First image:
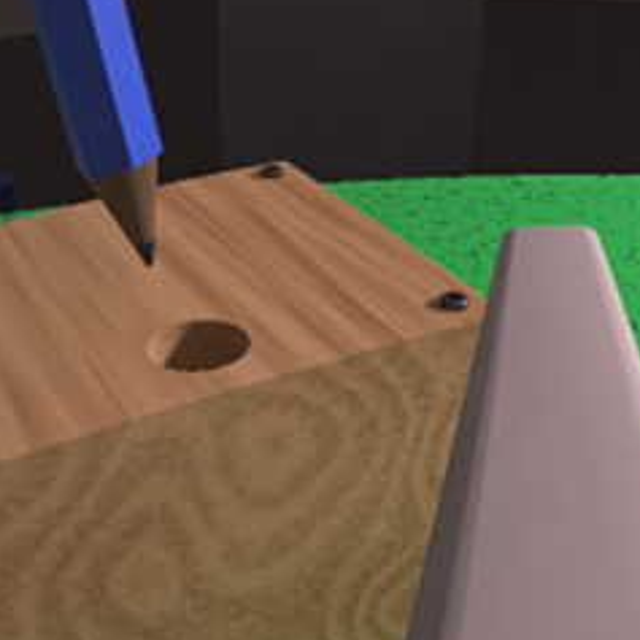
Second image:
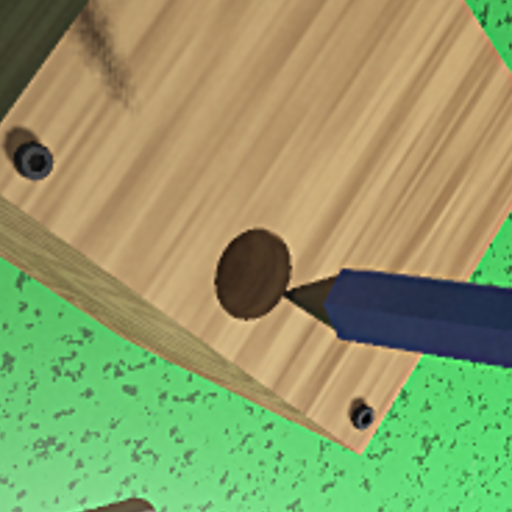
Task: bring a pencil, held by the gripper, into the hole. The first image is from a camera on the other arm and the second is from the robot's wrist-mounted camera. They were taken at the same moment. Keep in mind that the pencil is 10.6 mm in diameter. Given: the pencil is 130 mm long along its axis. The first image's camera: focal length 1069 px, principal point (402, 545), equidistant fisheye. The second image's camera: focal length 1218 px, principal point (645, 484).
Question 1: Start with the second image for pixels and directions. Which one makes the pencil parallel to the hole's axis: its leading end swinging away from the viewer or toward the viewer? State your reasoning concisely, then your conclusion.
If it were straight, the pencil would be seen about 45° from end-on
It's seen about 38° from end-on
Its back end leans 45 - 38 = 7° toward the viewer, so its leading end points away from the viewer
Final answer: toward

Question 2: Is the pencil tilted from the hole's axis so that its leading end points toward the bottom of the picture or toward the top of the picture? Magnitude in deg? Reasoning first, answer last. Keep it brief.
Leading end at (286, 294)
30 mm back along its center line: (443, 317)
If it were straight, that would be at (448, 363)
The difference has a component of 39.7 px toward the top of the picture
At about 7.97 px/mm, that's 39.7 / 7.97 = 5.0 mm
Its back end leans asin(5.0 / 30) = 10° that way, so its leading end points toward the bottom of the picture
Final answer: 10 degrees down

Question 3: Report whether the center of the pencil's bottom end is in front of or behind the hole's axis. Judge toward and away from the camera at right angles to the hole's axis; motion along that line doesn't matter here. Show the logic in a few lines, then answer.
The second image: leading end at (286, 294), hole at (254, 274)
The first image: leading end at (150, 265), hole at (198, 344)
Let g be the gap along the axis, d the offset away from the second image's camera, and s the offset downward in the second image
s ≈ 0.8 mm
In the second image it looks 4.8 mm out along the axis: 0.68 g + 0.73 d = 4.8
In the first image it looks -5.4 mm across the axis (right is positive): 0.82 d + 0.58 s = -5.4
Solving: g = 14.7 mm, d = -7.2 mm
Final answer: in front
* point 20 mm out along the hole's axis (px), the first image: (190, 207)
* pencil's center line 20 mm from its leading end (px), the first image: (106, 114)
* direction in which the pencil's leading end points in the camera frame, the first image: [0.16, 0.76, 0.63]
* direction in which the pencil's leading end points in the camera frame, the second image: [-0.81, -0.18, 0.56]
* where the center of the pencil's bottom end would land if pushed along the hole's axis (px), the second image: (216, 264)
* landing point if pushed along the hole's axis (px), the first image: (158, 366)

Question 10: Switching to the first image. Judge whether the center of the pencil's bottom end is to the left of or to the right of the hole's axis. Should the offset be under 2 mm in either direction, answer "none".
left

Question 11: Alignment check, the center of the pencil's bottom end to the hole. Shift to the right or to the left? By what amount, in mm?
5.5 mm right
